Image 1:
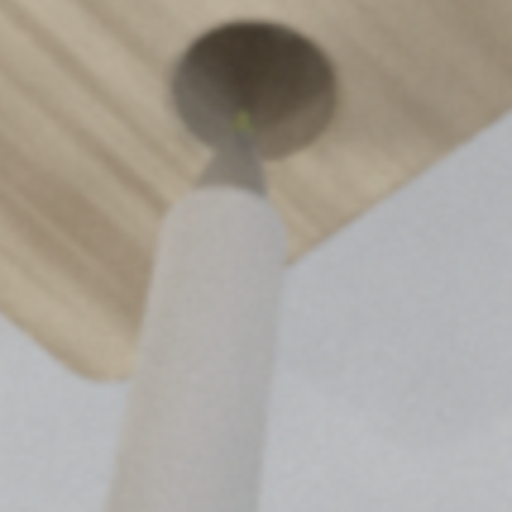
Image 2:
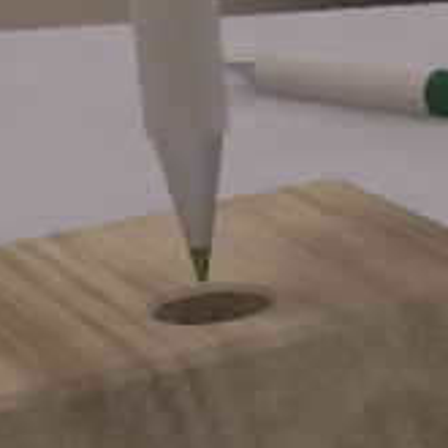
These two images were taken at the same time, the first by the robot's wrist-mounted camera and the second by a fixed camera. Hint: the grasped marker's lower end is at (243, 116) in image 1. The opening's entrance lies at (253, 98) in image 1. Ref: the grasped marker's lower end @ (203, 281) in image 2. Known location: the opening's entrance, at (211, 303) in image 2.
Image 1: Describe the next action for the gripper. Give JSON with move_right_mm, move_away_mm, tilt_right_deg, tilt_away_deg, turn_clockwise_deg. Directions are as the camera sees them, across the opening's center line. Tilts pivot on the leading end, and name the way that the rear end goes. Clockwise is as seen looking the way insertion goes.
{"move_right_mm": 0.8, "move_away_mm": -0.3, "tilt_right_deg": 0, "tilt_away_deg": 0, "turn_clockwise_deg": 0}
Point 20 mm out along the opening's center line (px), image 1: (239, 196)
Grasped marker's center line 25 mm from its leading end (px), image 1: (223, 244)
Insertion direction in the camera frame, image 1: [0.09, -0.66, 0.75]
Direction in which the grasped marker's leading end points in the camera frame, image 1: [0.09, -0.66, 0.75]
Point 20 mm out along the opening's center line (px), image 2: (198, 180)
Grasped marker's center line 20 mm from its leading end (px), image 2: (190, 157)
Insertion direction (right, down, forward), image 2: [0.07, 0.96, 0.28]
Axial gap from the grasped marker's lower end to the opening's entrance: 4 mm
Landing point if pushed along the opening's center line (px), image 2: (205, 303)
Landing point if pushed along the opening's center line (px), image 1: (246, 99)
